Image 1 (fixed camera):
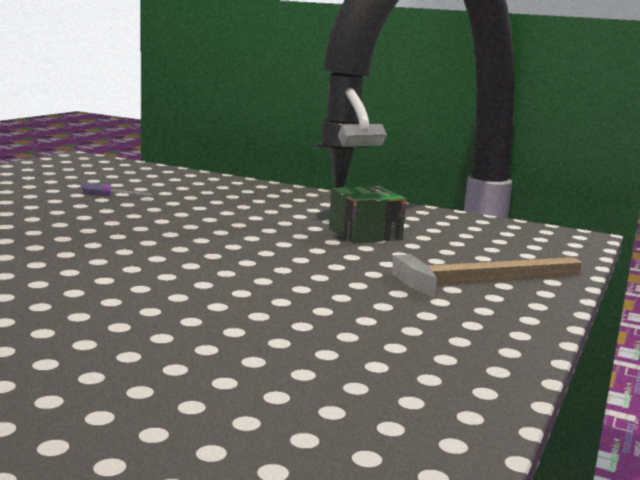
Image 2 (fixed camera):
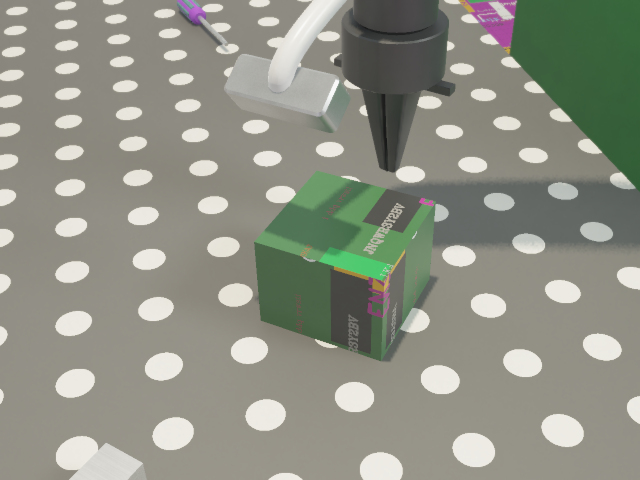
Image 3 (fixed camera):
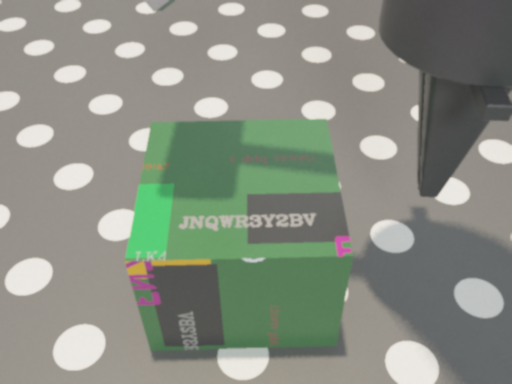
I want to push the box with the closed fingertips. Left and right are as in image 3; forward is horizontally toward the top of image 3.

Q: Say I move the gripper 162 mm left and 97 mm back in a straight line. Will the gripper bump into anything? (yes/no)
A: yes
